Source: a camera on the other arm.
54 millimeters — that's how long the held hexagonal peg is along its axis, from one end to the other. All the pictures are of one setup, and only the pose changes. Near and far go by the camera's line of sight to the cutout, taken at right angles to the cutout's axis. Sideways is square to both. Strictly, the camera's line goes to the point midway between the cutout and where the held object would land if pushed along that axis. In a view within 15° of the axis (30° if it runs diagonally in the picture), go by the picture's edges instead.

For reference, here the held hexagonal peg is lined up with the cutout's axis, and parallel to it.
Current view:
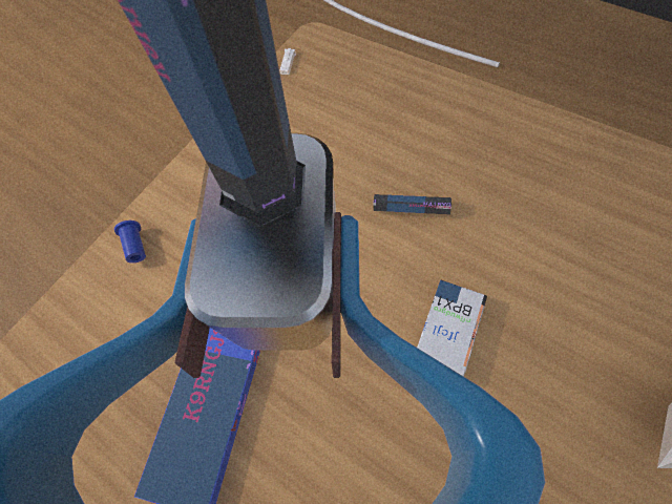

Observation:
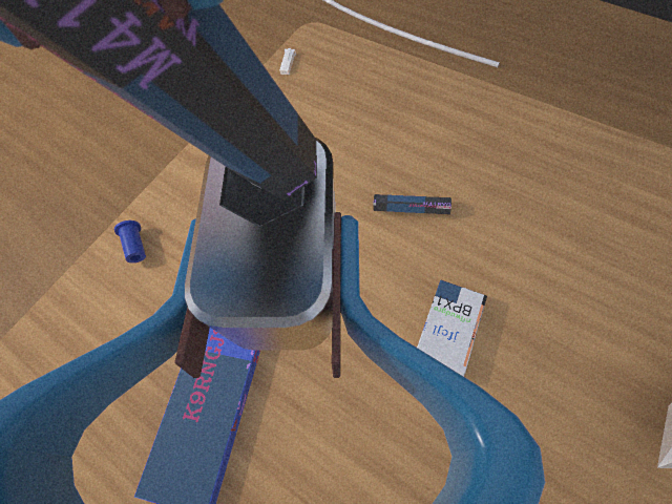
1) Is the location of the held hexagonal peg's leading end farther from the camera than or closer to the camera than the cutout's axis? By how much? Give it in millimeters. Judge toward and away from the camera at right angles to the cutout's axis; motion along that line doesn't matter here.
farther, 1.8 mm

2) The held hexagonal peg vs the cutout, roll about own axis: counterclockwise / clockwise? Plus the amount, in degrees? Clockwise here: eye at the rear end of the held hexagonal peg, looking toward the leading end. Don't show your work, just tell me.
0°
